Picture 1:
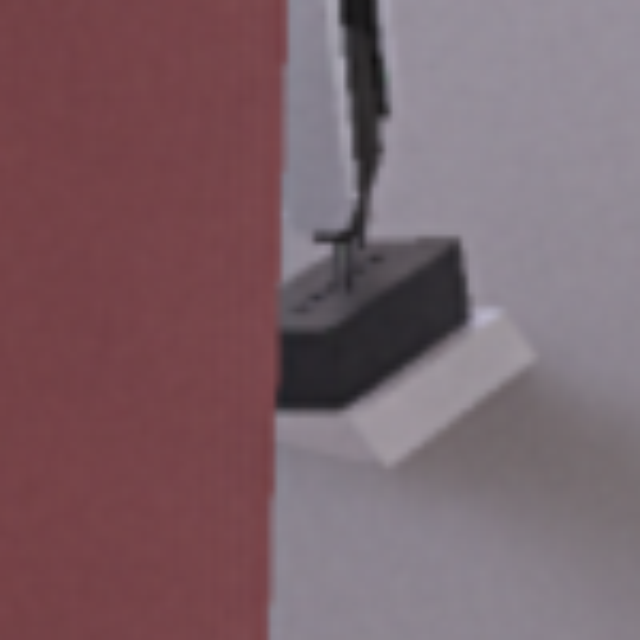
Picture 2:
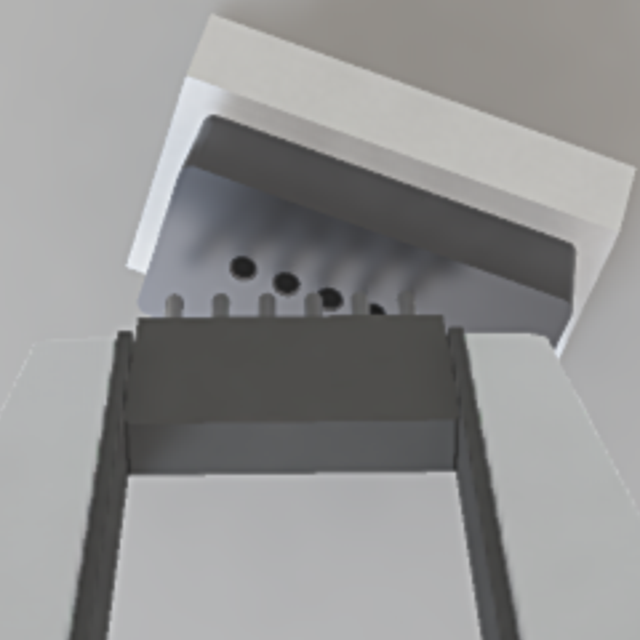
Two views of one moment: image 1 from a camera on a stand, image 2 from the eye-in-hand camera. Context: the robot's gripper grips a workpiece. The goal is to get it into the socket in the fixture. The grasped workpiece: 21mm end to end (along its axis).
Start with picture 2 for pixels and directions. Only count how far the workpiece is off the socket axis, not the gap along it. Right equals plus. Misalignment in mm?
-5 mm
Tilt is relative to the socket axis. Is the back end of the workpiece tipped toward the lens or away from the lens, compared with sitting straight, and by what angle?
Toward the lens, 6°
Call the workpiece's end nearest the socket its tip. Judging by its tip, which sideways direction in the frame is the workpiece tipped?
Left
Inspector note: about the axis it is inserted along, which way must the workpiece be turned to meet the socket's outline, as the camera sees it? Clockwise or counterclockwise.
clockwise
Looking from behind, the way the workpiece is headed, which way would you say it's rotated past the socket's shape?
Counterclockwise.
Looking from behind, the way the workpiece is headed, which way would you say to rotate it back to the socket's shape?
Clockwise.
